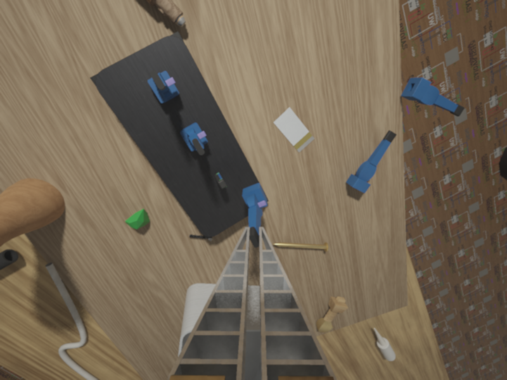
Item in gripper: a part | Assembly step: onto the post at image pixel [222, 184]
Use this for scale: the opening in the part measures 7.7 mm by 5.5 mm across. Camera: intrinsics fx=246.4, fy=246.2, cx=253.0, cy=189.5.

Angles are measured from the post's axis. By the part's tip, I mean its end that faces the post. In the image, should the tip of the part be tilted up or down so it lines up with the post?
down
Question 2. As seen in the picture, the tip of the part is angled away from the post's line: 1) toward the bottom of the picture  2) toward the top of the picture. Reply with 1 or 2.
2
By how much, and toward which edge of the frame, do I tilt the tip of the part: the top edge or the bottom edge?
6° toward the bottom edge
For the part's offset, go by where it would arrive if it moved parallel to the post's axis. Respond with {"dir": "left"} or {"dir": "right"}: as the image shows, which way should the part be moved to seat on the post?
{"dir": "left"}
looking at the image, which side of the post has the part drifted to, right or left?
right
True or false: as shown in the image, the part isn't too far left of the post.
True
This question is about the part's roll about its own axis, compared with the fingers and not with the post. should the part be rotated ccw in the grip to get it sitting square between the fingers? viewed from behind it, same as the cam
no
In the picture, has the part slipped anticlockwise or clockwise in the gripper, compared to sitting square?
anticlockwise
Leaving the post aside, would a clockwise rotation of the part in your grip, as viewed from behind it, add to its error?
No
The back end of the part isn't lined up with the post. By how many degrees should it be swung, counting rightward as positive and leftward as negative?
+16°
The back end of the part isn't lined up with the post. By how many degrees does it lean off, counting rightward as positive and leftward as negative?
-16°
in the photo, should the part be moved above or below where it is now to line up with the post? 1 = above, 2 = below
1
